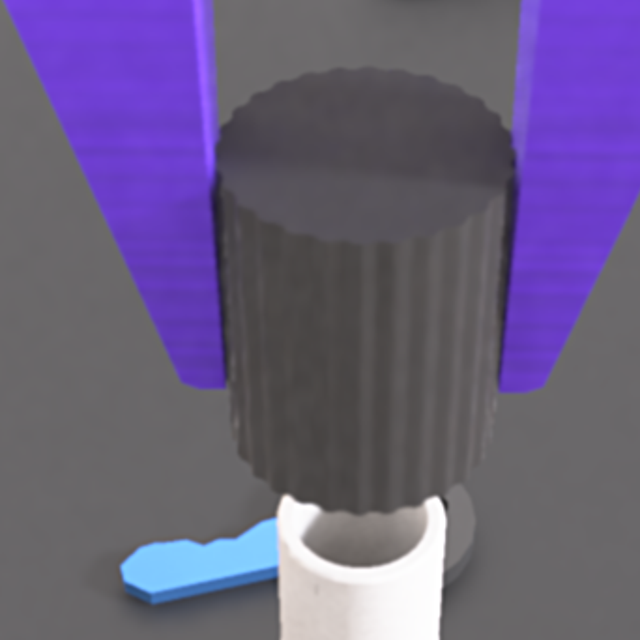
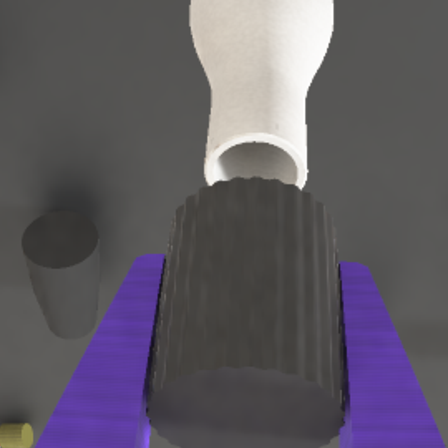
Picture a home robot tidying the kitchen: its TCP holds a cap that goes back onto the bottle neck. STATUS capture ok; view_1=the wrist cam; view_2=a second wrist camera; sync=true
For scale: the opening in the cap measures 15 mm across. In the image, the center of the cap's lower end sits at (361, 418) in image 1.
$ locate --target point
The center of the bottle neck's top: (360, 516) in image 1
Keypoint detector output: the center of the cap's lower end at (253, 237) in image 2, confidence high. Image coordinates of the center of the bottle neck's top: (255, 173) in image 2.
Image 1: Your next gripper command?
It's lined up and straight, so slide it straight on.
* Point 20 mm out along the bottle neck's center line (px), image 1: (362, 339)
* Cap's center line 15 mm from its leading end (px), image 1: (363, 272)
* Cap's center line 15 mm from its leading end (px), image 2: (249, 335)
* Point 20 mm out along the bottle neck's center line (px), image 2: (251, 288)
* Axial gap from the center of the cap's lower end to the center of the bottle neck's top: 11.7 mm
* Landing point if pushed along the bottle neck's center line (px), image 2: (255, 174)
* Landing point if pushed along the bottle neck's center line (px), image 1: (360, 518)
